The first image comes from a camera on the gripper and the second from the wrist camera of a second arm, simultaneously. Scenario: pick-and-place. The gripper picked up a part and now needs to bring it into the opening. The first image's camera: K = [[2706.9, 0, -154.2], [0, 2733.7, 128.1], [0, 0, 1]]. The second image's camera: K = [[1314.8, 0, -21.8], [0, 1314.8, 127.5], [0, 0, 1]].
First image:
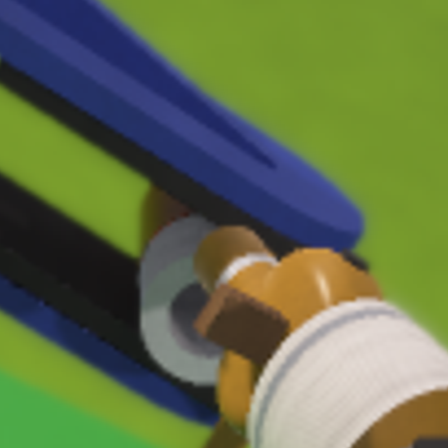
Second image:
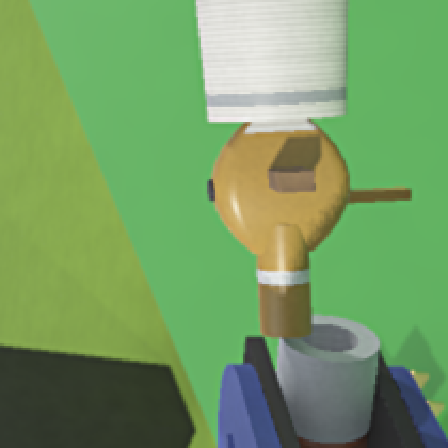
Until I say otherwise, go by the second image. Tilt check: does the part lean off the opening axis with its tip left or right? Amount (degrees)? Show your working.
Tip at (286,333)
30 mm back along its center line: (273,32)
If it were straight, that would be at (313,43)
The difference has a component of 43.8 px left
At about 10.75 px/mm, that's 43.8 / 10.75 = 4.1 mm
Its rear end leans asin(4.1 / 30) = 8° that way, so its tip points right
Final answer: right, 8°
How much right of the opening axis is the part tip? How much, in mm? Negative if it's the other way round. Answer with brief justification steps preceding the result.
Tip at (286,333), opening at (329,337)
Gap along the axis ≈ 1.3 mm
Pushed straight in, it lands at (285,344)
Its miss has a component of 43.0 px left
Scale that way ≈ 10.28 px/mm
Offset = 43.0 / 10.28 = 4.2 mm
Final answer: -4.2
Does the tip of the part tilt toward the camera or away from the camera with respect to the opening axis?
toward
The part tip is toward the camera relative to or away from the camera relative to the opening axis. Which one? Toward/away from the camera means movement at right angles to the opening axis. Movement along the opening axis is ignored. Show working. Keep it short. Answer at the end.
The second image: tip at (286,333), opening at (329,337)
The first image: tip at (227,258), opening at (209,319)
Let g be the gap along the axis, d the offset away from the second image's camera, and s the offset to the right in the second image
s ≈ -4.2 mm
In the second image it looks -0.2 mm out along the axis: 0.89 g + 0.46 d + 0.01 s = -0.2
In the first image it looks 1.7 mm across the axis (right is positive): 0.6 d - 0.8 s = 1.7
Solving: g = 1.3 mm, d = -2.8 mm
Final answer: toward
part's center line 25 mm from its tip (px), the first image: (355,419)
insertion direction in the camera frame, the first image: [0.10, -0.26, 0.96]
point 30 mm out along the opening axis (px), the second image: (359,52)
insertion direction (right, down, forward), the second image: [0.00, 0.94, 0.33]
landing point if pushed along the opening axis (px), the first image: (226,252)
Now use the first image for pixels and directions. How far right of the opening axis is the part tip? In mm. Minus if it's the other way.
1.7
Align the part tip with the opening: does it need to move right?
no
